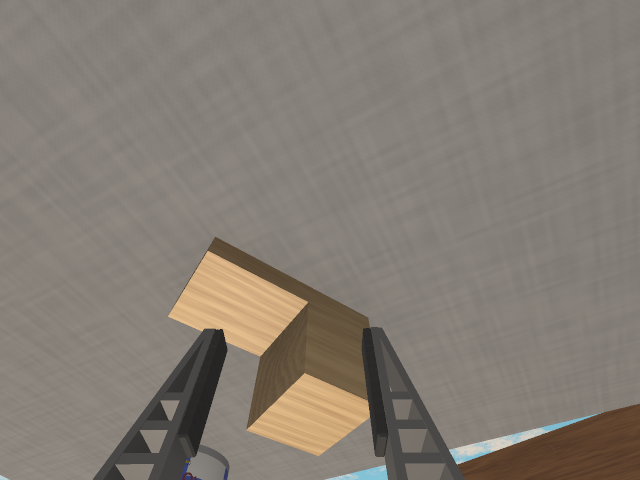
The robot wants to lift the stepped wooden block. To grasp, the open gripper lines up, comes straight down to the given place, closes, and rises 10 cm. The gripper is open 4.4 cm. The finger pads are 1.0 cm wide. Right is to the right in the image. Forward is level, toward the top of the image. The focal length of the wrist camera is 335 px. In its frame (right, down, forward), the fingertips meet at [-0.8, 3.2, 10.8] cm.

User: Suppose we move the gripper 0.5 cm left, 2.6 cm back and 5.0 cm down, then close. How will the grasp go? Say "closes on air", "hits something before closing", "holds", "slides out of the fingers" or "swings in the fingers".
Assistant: hits something before closing

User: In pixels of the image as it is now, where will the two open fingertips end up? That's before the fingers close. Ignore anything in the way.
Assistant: [247, 296] and [336, 295]

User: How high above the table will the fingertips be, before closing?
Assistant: 0.7 cm

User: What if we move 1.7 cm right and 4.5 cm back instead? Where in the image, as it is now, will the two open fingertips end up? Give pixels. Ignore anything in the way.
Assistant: [285, 419] and [398, 418]

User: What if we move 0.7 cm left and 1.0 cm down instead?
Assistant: [213, 317] and [339, 316]
